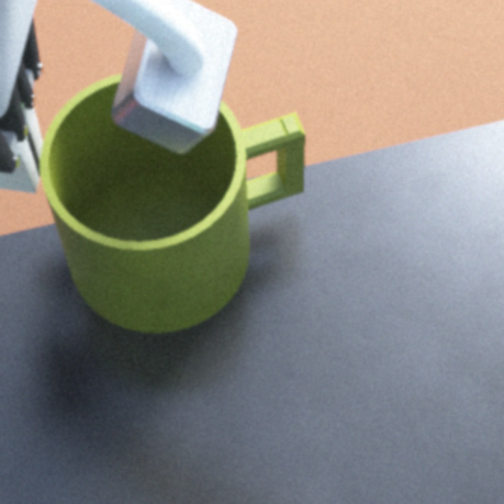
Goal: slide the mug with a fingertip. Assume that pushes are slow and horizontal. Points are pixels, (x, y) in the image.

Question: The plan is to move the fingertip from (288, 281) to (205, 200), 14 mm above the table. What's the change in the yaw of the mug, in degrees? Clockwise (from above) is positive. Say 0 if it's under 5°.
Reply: -28
